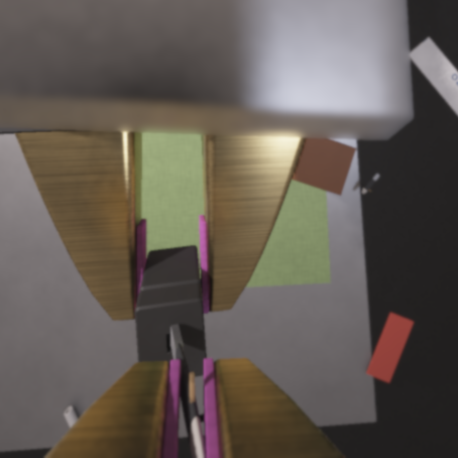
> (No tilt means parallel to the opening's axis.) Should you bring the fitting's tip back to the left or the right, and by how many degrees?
The right, 9°

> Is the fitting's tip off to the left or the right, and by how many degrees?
The left, 9°

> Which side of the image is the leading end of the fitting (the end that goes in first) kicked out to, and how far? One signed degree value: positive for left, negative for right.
9°

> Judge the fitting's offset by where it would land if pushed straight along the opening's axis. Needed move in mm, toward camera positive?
-3.0 mm

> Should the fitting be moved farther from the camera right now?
Yes

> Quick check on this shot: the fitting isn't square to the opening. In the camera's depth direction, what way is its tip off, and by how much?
Away from the camera, 9°
